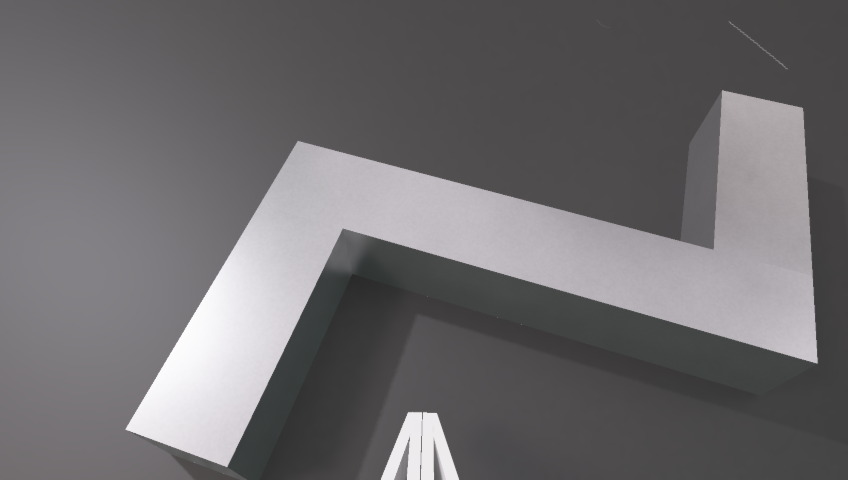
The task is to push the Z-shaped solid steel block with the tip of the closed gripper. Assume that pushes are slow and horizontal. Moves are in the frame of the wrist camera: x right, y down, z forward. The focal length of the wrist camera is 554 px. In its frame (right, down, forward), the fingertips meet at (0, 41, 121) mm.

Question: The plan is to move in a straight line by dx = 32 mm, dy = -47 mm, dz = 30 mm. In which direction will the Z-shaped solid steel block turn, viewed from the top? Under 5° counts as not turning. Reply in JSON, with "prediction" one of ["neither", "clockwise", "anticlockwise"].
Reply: {"prediction": "neither"}

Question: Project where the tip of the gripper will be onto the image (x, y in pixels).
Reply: (538, 218)

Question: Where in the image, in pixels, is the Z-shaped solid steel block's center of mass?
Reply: (519, 262)
